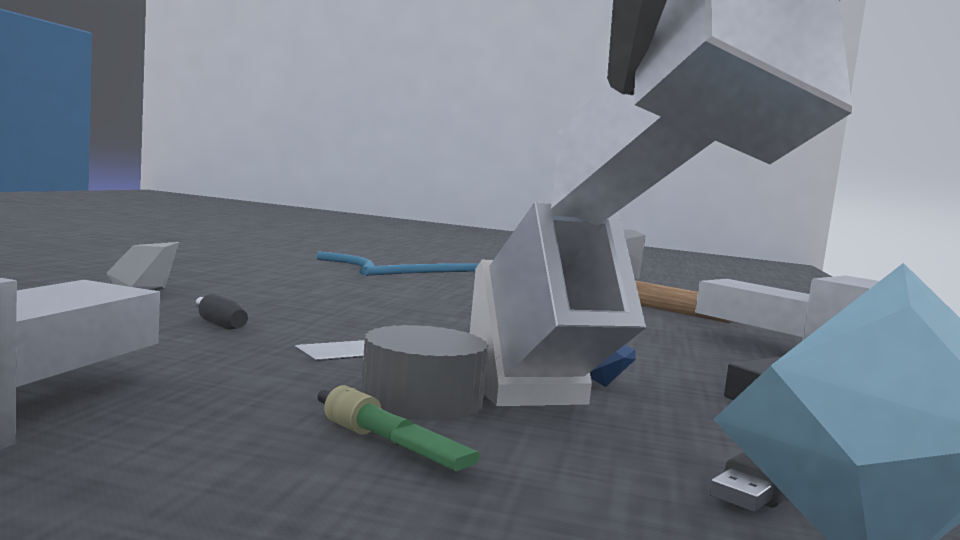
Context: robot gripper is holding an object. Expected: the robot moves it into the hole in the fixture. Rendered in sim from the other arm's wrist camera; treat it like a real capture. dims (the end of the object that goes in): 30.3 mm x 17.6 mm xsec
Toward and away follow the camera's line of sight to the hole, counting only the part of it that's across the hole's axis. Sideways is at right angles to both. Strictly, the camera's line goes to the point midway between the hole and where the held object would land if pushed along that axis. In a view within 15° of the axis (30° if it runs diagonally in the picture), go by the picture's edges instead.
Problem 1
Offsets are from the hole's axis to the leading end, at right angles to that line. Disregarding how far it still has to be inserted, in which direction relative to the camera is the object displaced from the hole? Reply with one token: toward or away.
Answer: away
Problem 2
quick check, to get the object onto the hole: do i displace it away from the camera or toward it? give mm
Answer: toward the camera, 22.2 mm
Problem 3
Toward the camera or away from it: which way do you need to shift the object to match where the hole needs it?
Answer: Toward
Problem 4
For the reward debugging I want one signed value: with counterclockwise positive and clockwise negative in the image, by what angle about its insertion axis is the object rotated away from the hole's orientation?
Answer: -13°
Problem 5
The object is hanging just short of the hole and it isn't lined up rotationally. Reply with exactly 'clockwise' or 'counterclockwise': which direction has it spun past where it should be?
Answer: clockwise
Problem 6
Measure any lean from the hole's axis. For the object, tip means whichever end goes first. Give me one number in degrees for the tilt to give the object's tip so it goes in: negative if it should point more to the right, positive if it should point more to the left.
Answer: -9°
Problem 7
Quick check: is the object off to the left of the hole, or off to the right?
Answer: It's off to the left.
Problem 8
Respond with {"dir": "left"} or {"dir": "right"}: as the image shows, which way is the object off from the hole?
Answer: {"dir": "left"}
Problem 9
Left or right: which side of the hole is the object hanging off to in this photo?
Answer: left
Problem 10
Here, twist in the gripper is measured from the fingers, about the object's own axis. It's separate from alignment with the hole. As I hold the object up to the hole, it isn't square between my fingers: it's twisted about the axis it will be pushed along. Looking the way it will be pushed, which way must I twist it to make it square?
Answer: Counterclockwise
